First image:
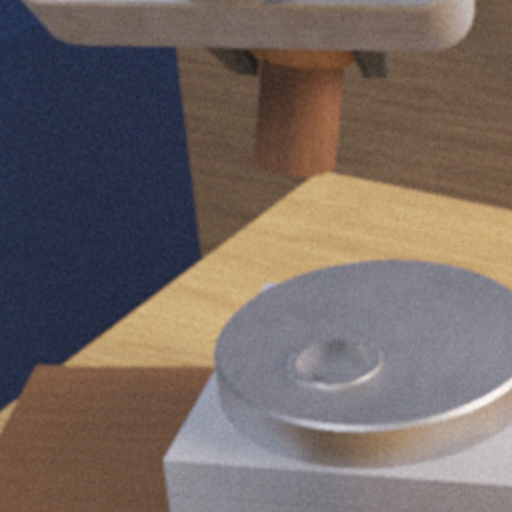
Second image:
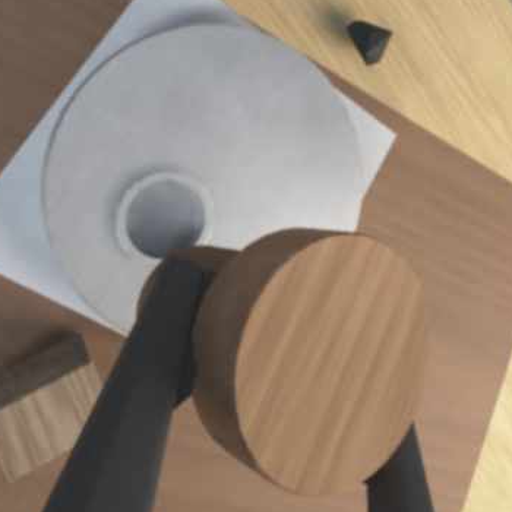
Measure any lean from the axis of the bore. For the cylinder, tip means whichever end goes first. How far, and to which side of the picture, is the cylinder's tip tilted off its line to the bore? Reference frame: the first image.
9.2° to the left

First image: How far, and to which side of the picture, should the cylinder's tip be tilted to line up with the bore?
9.2° to the right

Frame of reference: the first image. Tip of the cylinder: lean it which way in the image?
Right

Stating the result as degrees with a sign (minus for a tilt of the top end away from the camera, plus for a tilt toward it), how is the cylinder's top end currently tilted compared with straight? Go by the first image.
-4.9°

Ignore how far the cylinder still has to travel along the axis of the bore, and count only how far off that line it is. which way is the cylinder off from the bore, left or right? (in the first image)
left

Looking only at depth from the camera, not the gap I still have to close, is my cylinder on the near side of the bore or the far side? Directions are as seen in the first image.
It's on the near side.

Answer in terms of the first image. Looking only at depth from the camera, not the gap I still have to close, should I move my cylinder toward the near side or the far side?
Toward the far side.

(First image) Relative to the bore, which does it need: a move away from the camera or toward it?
away
